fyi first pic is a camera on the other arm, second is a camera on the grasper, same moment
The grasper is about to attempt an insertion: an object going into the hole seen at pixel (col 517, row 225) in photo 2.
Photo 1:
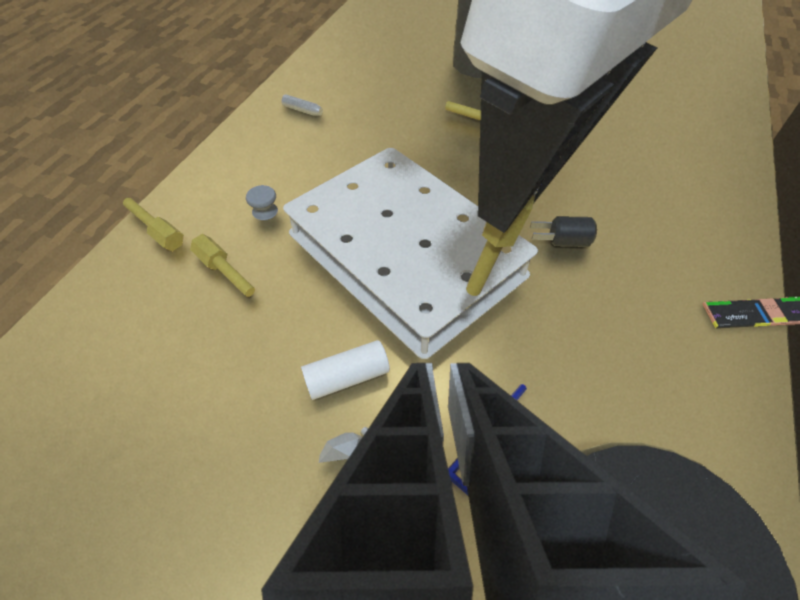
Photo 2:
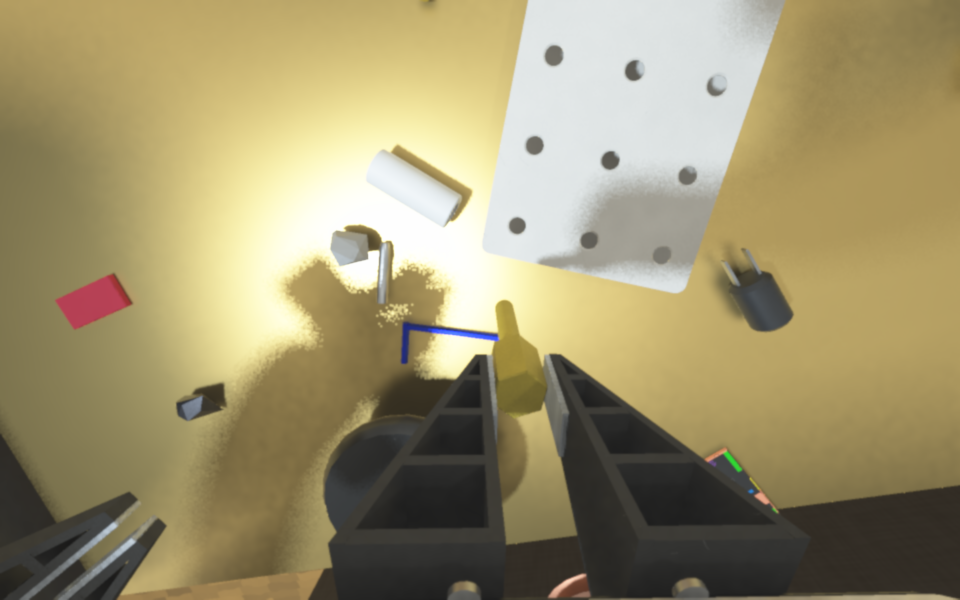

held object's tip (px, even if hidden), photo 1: (473, 290)
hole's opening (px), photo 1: (425, 306)
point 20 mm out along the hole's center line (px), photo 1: (427, 288)
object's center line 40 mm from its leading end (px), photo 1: (496, 241)
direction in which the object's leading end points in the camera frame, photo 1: [-0.18, 0.62, 0.77]
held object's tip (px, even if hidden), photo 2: (504, 307)
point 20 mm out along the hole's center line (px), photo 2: (516, 230)
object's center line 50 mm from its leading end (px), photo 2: (514, 363)
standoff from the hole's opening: 48.1 mm
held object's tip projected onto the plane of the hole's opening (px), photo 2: (508, 283)
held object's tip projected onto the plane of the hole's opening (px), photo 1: (464, 336)
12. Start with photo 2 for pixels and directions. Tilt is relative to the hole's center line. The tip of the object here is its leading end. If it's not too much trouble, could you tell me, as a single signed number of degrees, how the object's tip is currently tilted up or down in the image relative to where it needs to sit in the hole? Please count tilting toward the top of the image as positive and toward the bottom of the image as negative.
+7°
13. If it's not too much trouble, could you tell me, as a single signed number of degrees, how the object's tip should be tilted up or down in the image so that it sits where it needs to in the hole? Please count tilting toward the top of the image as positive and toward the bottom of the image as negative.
-7°
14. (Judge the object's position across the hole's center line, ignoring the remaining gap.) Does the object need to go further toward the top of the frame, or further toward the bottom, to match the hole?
Further toward the top
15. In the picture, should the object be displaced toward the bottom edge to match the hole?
No
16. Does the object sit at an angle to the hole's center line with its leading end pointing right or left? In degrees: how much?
left, 8°
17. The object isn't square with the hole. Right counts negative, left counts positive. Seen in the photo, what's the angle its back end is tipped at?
-8°
